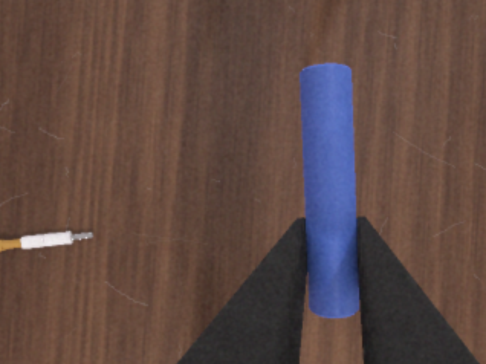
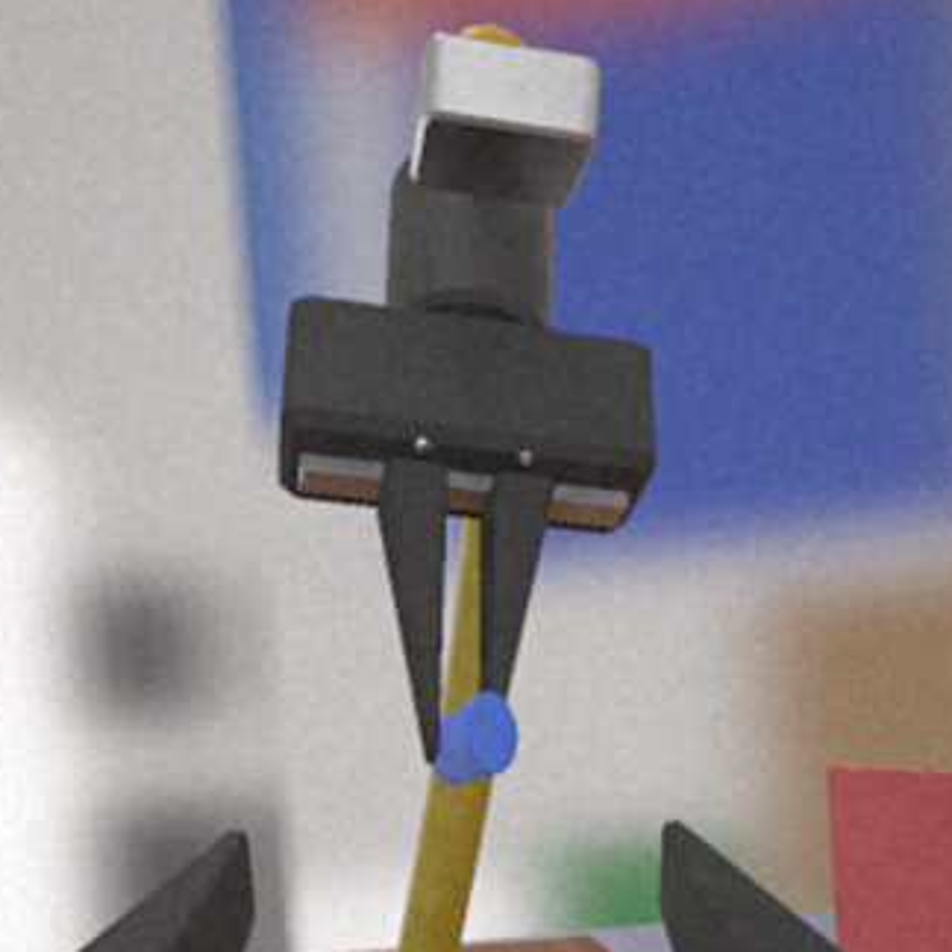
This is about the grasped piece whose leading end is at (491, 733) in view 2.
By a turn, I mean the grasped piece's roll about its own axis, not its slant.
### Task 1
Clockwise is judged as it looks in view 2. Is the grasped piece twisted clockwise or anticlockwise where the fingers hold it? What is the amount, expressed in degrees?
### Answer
anticlockwise, 9°

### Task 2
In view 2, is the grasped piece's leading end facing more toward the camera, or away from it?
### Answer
toward

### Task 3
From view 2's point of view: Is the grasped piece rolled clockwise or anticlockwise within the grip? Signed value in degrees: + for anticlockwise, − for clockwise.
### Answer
9

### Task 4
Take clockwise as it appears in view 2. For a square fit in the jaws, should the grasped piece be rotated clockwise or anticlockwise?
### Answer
clockwise
